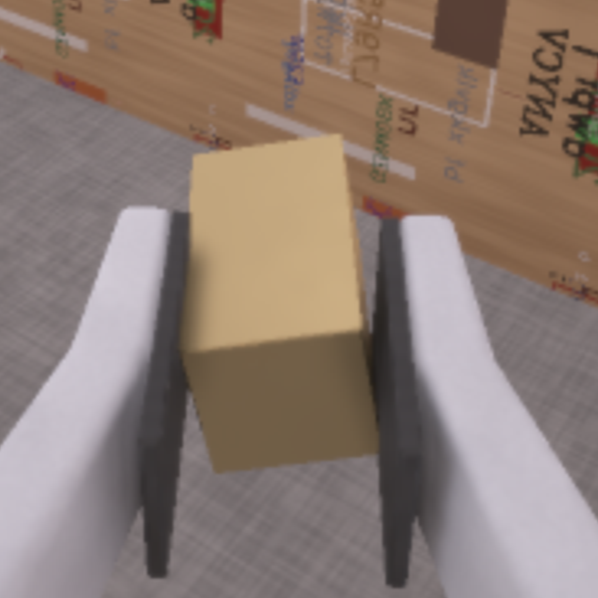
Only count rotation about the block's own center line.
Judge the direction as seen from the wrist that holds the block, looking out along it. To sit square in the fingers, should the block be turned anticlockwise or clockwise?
clockwise
